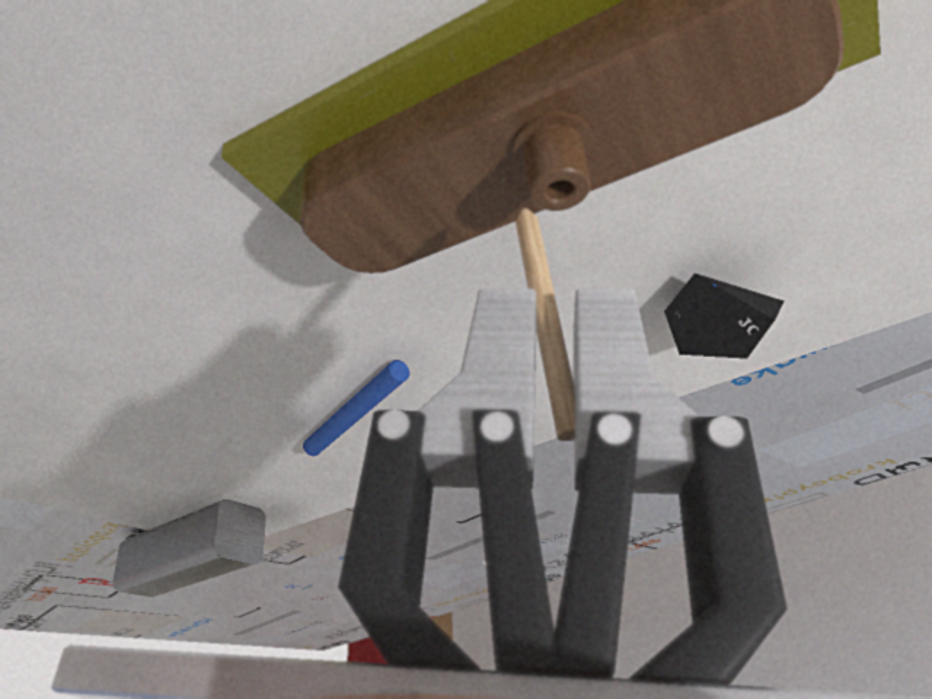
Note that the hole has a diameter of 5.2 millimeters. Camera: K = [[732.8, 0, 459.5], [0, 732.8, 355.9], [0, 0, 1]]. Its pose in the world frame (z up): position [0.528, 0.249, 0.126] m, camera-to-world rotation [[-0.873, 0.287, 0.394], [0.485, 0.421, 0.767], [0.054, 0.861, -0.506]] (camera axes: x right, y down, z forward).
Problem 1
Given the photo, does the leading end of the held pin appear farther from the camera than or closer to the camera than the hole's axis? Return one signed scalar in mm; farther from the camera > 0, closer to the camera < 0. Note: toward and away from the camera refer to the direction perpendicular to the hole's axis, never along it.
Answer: 2
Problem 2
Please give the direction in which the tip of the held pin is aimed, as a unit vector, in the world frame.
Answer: [0.05, -0.03, -1.00]
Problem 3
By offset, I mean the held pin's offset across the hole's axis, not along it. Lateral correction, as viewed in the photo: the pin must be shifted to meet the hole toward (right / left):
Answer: Right
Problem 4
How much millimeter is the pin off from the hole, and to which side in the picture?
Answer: 7 mm to the left
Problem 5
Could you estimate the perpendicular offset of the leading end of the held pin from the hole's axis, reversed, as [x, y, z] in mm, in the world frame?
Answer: [-7.5, -0.2, 0.0]
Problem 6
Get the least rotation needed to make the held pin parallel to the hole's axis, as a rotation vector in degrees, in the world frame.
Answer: [2, 3, 0]
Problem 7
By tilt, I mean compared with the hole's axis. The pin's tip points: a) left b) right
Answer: a
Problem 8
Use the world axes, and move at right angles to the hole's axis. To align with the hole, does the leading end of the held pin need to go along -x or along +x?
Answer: -x
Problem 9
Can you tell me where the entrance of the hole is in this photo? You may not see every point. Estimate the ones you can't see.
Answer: [560, 191]
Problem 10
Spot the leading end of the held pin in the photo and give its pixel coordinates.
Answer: [524, 211]
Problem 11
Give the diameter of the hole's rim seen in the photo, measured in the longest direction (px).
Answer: 28
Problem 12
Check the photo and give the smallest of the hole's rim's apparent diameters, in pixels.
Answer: 19
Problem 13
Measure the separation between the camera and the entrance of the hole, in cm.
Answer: 14.1 cm
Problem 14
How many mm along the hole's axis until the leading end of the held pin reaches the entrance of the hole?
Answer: 1 mm
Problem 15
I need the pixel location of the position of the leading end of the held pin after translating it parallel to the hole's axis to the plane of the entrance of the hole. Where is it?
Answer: [524, 207]
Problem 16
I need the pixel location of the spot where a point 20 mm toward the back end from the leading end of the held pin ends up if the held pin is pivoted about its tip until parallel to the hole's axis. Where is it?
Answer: [536, 298]
